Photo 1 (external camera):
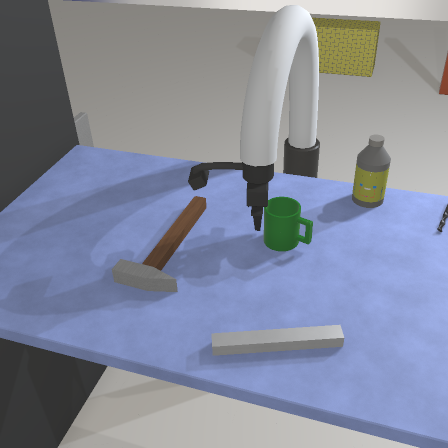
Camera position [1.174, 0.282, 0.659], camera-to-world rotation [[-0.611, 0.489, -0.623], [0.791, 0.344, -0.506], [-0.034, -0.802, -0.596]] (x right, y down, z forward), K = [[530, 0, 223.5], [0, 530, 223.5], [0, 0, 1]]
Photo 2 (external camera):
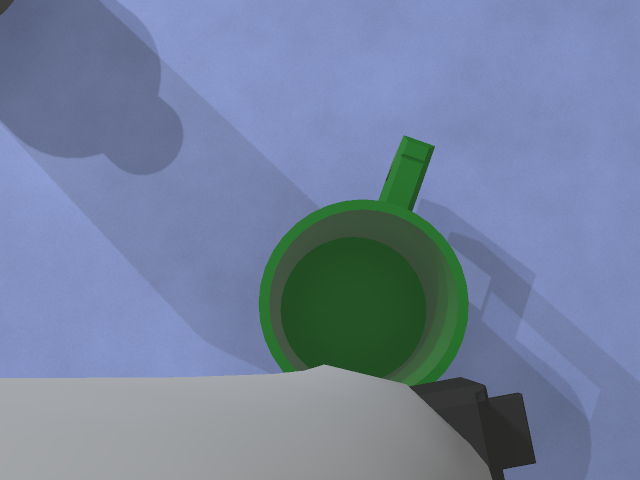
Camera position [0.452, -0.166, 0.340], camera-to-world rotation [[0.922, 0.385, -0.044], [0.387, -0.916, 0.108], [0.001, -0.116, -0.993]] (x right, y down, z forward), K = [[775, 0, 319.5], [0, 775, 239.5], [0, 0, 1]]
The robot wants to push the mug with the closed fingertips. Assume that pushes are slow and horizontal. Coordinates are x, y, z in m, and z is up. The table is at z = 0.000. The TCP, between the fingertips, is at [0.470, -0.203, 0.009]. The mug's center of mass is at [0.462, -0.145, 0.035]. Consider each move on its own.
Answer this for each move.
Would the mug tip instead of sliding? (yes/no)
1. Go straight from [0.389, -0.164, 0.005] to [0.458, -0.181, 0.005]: no
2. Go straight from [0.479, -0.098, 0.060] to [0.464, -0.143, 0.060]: no
